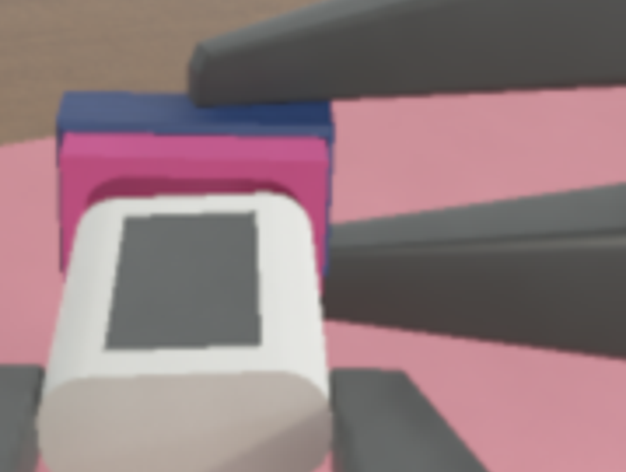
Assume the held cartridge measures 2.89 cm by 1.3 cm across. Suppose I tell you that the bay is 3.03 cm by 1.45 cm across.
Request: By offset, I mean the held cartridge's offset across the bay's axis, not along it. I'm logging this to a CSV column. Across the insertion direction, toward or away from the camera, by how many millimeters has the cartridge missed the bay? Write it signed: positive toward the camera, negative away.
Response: 6.1
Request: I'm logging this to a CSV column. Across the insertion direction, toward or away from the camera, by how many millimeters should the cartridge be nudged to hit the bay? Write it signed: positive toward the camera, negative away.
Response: -6.1
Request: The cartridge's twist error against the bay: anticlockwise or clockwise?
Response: The twist error is anticlockwise.
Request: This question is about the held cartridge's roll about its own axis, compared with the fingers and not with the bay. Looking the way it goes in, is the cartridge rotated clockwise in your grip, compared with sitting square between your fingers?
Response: No
